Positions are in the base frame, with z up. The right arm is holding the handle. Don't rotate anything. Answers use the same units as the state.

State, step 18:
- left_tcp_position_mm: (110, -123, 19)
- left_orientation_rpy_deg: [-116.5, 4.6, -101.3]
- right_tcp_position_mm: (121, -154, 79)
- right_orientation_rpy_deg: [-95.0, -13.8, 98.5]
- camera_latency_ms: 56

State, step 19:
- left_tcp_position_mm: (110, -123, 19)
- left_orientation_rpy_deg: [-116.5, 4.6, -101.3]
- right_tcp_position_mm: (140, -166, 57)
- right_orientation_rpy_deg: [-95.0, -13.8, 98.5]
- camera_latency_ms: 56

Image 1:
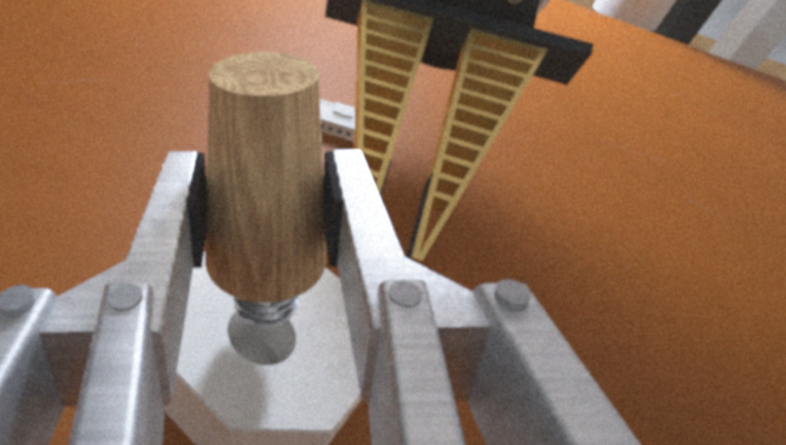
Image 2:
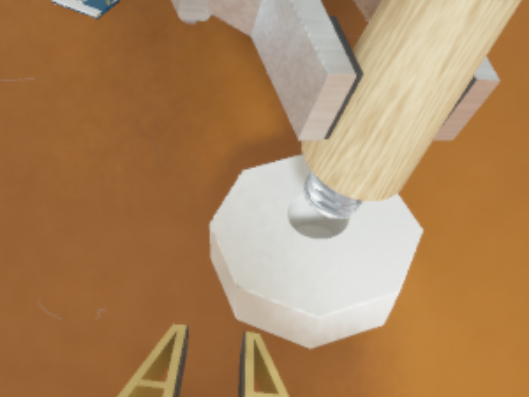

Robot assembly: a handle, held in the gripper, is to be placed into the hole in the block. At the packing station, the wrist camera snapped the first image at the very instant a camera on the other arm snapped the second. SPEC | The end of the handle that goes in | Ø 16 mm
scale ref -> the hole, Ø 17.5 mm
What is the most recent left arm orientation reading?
[-116.5, 4.6, -101.3]
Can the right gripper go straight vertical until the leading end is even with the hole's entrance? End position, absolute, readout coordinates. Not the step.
(140, -166, 48)
